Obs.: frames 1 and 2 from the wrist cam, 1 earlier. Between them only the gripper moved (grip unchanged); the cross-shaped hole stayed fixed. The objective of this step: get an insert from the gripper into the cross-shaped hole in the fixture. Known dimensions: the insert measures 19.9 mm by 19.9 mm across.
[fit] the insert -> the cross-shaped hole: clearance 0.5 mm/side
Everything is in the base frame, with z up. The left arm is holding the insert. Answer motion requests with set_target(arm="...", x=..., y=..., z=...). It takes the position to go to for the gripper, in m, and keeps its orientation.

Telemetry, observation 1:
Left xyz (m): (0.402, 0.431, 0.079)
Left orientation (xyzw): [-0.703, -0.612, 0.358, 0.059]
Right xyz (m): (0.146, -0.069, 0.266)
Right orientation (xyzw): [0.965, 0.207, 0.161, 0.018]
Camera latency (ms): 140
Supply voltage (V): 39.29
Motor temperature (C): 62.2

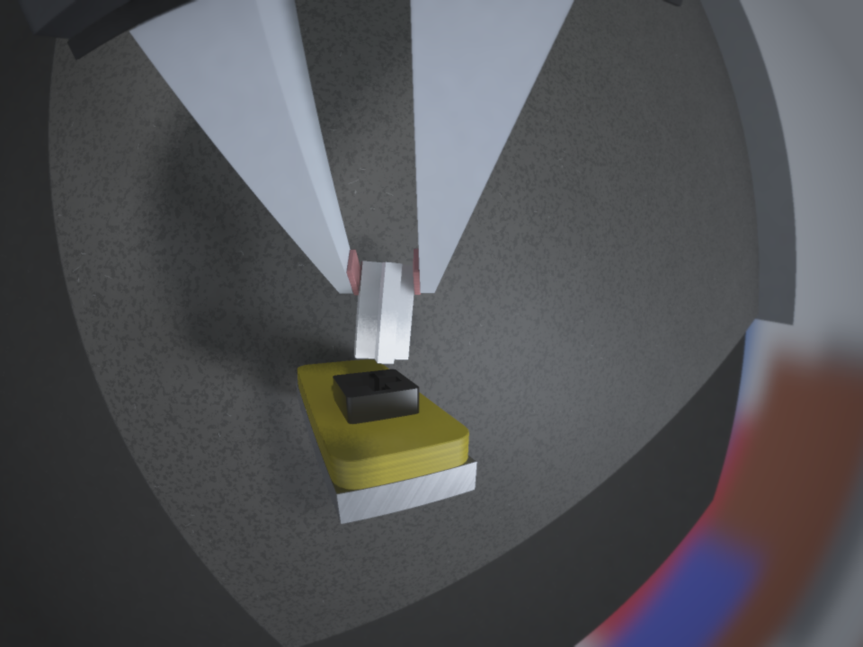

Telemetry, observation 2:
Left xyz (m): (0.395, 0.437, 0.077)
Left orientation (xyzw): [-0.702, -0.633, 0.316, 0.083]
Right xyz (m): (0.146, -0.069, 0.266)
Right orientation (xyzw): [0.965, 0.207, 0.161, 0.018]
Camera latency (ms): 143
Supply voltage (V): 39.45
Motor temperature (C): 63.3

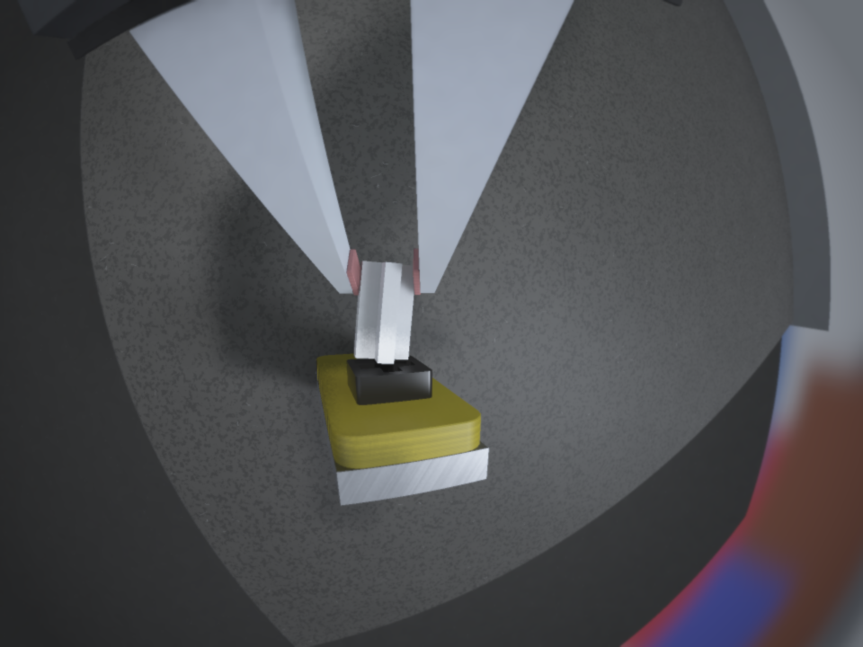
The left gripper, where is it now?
(0.395, 0.437, 0.077)
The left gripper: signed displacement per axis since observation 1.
(-0.007, 0.006, -0.002)
